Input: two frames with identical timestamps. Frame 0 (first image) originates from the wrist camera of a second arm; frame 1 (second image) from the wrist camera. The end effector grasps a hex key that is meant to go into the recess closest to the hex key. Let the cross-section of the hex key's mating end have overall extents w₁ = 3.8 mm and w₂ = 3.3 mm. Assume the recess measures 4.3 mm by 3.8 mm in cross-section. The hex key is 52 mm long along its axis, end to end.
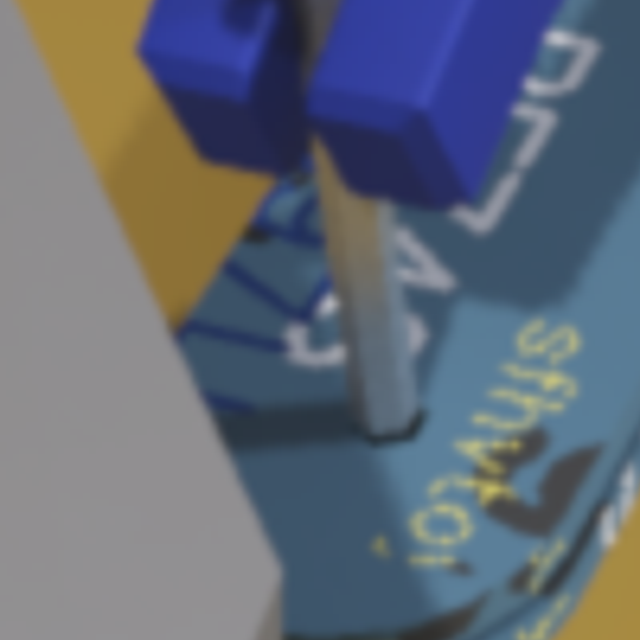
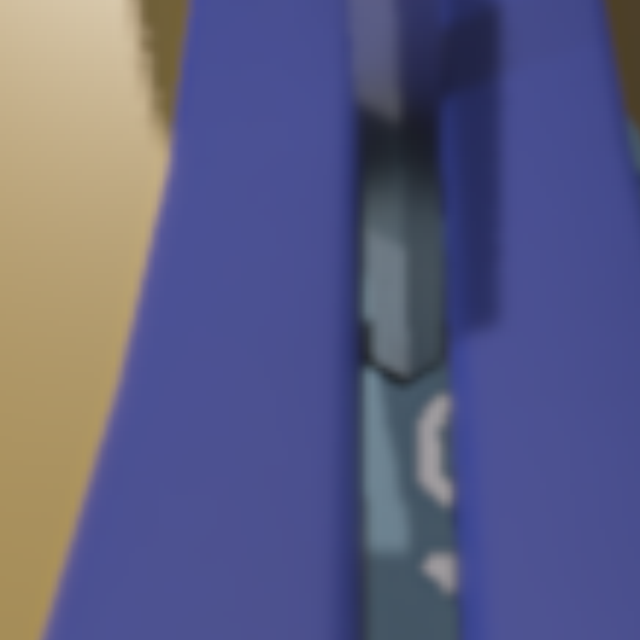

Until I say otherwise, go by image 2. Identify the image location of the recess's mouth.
[402, 343]
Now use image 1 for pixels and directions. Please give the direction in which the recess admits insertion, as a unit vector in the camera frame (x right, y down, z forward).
[0.13, 0.74, 0.66]
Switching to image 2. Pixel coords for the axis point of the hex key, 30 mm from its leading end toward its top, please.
[398, 104]
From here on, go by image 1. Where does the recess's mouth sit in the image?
[389, 418]
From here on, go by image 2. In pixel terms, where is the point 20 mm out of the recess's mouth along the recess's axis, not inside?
[397, 197]
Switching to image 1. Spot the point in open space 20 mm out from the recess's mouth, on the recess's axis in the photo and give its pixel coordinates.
[351, 144]
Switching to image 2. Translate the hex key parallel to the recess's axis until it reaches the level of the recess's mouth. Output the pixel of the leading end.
[407, 344]
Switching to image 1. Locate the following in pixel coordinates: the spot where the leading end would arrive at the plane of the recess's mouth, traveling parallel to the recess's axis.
[385, 417]
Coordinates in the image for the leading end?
[385, 415]
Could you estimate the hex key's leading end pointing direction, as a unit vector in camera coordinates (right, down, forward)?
[0.13, 0.74, 0.66]
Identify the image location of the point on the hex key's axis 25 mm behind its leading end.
[338, 68]
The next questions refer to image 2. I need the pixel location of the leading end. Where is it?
[407, 343]
